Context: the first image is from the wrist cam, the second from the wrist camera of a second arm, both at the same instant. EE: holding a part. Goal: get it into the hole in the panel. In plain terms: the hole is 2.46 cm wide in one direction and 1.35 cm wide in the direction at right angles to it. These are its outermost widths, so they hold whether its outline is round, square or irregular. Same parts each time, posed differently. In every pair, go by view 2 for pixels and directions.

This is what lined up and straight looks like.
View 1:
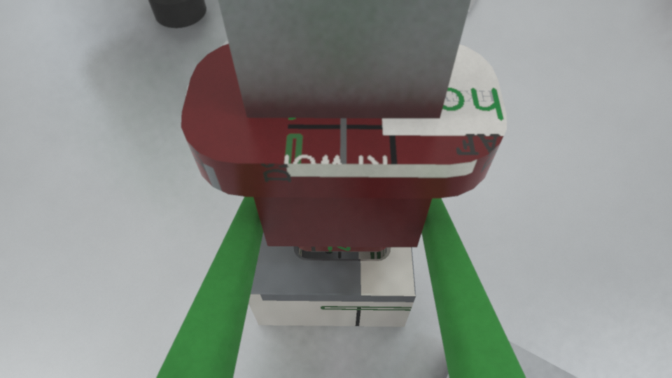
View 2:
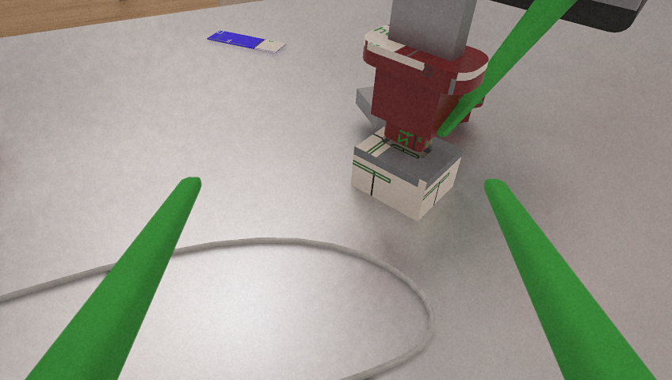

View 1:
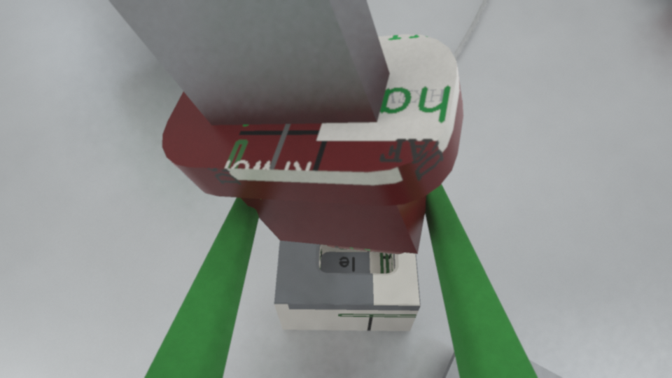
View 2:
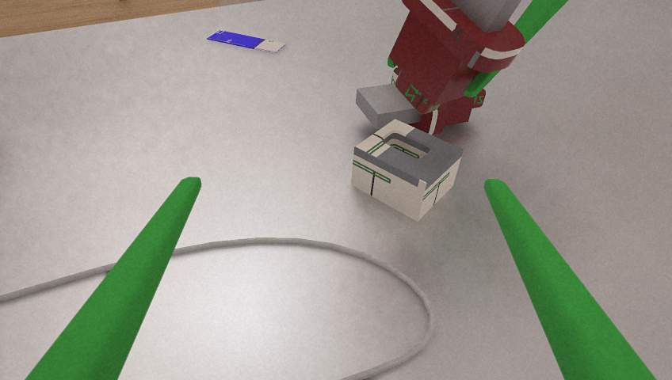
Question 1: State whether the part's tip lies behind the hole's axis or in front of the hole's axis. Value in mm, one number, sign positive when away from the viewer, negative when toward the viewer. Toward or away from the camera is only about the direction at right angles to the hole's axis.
+6

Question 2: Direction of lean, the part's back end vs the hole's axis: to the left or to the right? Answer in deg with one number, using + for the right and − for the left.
+16

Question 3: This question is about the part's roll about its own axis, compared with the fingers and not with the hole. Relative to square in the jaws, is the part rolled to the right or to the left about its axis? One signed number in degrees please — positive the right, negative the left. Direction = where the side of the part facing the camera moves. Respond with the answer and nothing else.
-14

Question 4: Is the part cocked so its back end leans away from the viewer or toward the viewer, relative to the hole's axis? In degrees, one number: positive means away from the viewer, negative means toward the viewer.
-9

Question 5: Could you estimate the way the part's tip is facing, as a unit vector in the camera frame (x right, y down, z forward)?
[-0.28, 0.57, 0.77]

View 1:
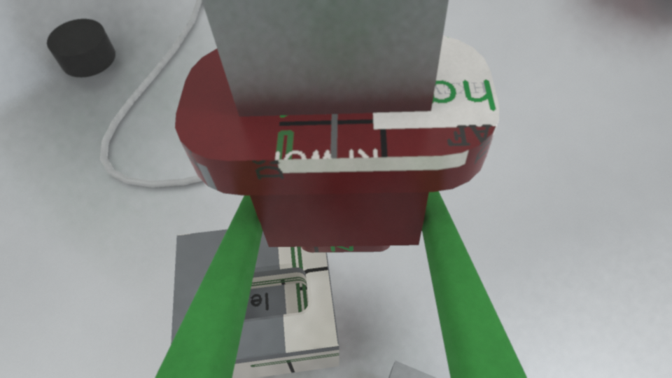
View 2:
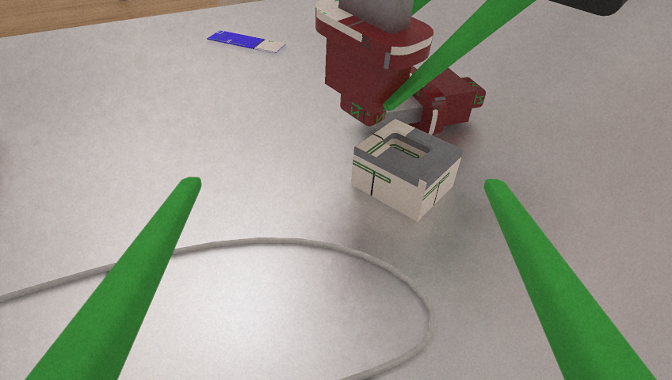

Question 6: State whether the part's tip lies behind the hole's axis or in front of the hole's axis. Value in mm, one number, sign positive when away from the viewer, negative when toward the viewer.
+4

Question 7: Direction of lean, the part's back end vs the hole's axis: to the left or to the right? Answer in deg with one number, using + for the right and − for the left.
+1

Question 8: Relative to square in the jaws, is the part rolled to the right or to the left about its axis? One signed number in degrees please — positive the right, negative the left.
0

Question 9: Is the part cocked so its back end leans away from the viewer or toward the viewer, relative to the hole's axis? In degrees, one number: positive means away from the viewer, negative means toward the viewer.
-4

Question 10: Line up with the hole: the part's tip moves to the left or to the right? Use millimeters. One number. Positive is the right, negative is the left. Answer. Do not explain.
+26

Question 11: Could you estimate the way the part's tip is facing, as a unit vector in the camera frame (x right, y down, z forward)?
[-0.05, 0.71, 0.70]

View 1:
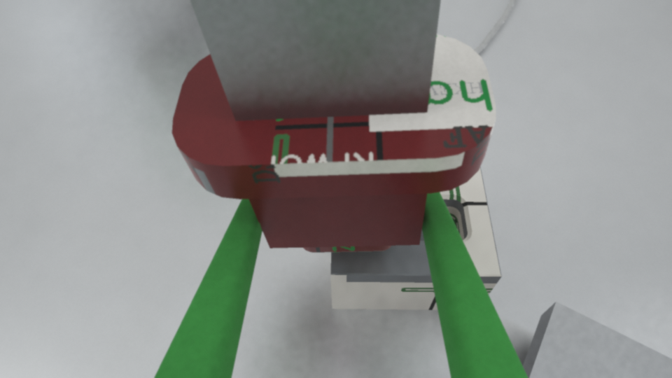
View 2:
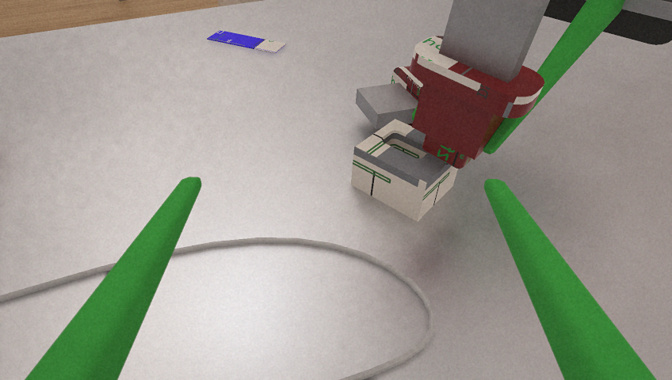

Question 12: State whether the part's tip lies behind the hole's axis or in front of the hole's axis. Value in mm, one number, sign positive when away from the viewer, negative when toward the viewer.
-4

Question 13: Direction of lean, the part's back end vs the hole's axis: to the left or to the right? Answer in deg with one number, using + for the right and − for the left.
+4

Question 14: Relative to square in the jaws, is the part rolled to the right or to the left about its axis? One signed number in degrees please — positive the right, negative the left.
0

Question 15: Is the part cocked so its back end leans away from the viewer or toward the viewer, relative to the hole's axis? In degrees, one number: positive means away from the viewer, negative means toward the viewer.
-2

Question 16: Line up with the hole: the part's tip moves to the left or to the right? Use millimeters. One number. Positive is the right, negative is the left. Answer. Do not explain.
-21

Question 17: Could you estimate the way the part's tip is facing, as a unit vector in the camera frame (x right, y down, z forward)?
[-0.10, 0.72, 0.69]
